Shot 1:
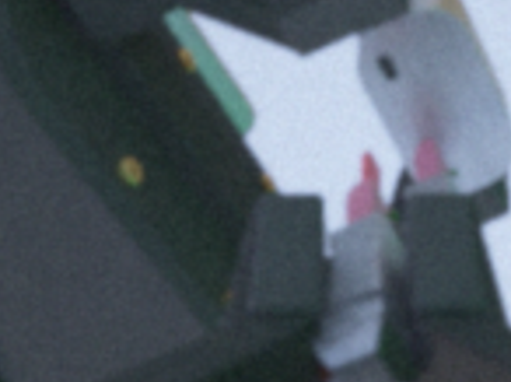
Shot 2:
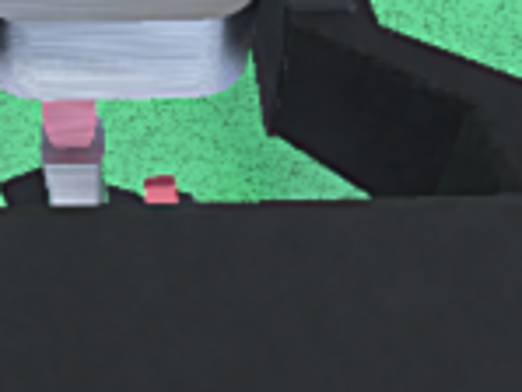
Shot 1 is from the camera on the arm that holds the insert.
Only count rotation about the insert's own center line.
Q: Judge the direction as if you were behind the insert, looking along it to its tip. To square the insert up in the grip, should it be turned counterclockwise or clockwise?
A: clockwise
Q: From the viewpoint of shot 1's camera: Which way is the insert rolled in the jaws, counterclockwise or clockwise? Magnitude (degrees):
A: counterclockwise, 26°
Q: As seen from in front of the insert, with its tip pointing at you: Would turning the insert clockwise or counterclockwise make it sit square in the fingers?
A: counterclockwise
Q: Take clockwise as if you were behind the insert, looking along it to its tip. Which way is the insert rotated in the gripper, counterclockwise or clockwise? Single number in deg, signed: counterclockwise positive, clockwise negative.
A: 26
